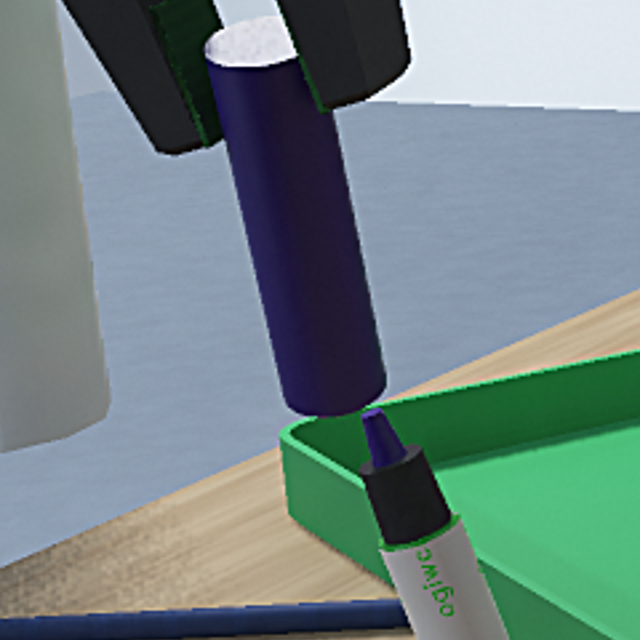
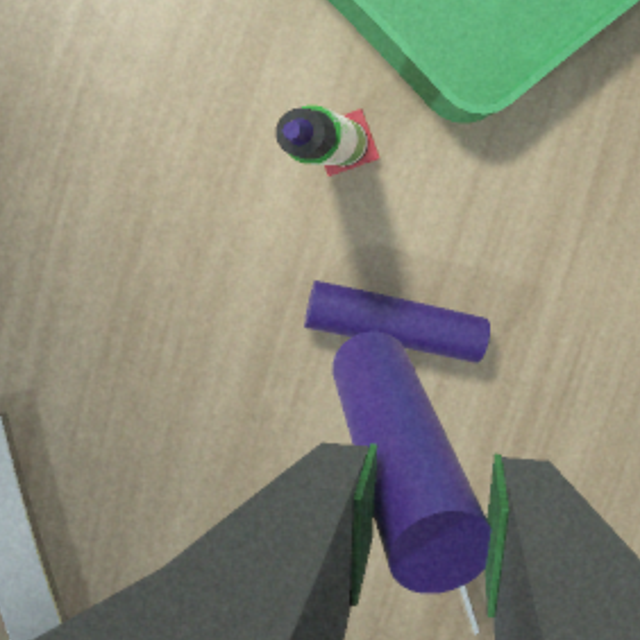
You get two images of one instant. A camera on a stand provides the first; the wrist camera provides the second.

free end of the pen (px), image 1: (371, 412)
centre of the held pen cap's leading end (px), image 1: (335, 389)
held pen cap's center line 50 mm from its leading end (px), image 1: (269, 77)
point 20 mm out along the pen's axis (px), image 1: (326, 302)
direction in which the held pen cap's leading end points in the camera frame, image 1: [0.08, 0.82, 0.56]
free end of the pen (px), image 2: (291, 130)
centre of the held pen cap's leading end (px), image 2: (370, 365)
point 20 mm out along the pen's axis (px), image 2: (268, 124)
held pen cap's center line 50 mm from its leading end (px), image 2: (432, 529)
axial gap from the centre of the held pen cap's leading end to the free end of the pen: 18.2 mm
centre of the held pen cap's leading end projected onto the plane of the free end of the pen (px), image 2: (379, 344)
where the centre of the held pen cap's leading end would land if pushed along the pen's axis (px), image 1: (381, 501)
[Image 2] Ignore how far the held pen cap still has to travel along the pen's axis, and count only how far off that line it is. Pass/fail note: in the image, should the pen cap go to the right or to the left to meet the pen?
To the left
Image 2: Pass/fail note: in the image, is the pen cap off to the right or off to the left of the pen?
Off to the right
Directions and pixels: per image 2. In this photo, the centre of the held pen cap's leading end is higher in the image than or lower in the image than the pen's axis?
lower
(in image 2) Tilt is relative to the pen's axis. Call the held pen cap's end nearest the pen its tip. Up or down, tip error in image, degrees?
Up 13°
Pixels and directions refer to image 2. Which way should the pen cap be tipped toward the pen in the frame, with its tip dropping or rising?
dropping
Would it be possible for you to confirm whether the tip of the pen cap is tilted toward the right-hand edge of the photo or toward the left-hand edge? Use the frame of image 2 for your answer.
It is tilted toward the left-hand edge.
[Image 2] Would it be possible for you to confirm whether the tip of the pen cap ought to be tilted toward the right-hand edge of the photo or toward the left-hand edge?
It ought to be tilted toward the right-hand edge.
